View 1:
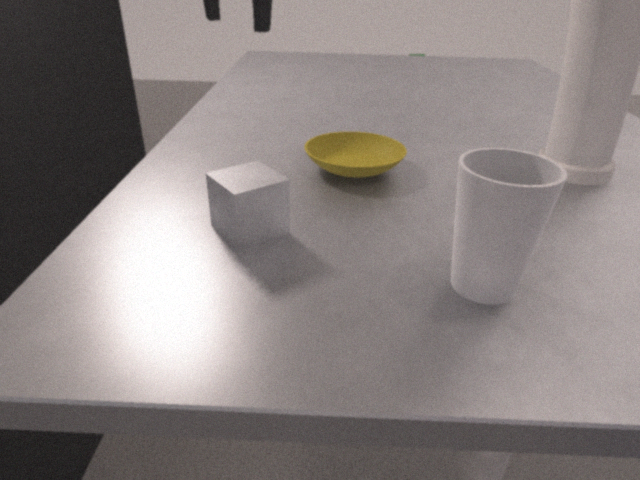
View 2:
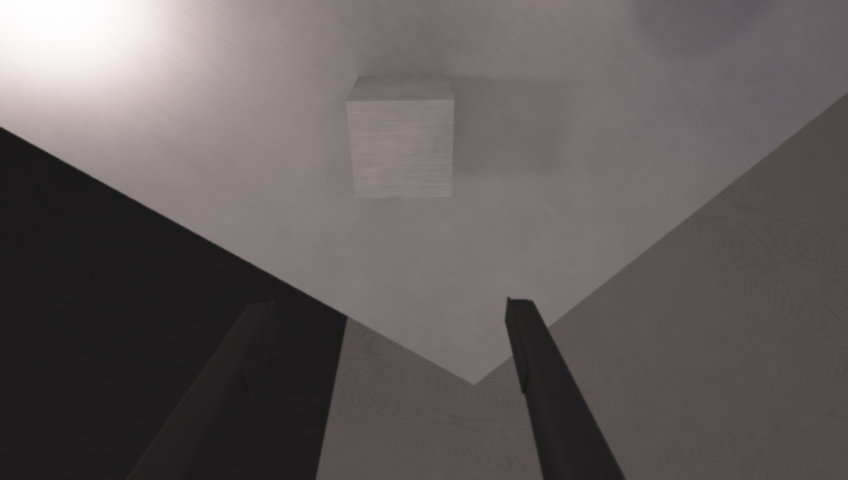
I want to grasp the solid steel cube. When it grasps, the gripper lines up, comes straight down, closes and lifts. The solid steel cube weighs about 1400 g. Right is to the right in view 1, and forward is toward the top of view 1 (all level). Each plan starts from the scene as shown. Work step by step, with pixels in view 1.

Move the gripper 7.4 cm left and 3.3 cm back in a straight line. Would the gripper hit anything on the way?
Path of the gripper's tip: (236, 25) to (126, 29)
Height above the table: 18.4 cm to 18.4 cm
Nothing is in the way.
Answer: No.

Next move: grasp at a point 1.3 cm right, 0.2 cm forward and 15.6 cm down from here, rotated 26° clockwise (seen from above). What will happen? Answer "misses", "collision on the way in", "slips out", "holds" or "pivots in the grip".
Open fingertips: (258, 188) and (264, 222)
Their height above the table: 2.7 cm
Way in: a finger hits the solid steel cube at (259, 161).
Answer: collision on the way in

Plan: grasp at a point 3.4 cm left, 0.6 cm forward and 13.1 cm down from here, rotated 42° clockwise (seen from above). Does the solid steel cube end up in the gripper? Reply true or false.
Open fingertips: (199, 193) and (220, 163)
Their height above the table: 5.2 cm
Way in: clear.
The fingers overlap it by 0.4 cm from their tips.
They meet a corner or a slope.
That's too steep for friction to hold.
Answer: false

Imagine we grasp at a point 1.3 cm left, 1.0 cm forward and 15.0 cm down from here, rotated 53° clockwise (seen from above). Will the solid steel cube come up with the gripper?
Open fingertips: (217, 210) and (249, 180)
Their height above the table: 3.4 cm
Way in: clear.
The fingers overlap it by 2.2 cm from their tips.
They meet a corner or a slope.
That's too steep for friction to hold.
Answer: No.

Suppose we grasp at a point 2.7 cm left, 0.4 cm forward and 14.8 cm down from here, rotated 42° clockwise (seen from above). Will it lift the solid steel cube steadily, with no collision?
Open fingertips: (208, 211) and (227, 179)
Their height above the table: 3.6 cm
Way in: clear.
The fingers overlap it by 2.0 cm from their tips.
They meet a corner or a slope.
That's too steep for friction to hold.
Answer: No.
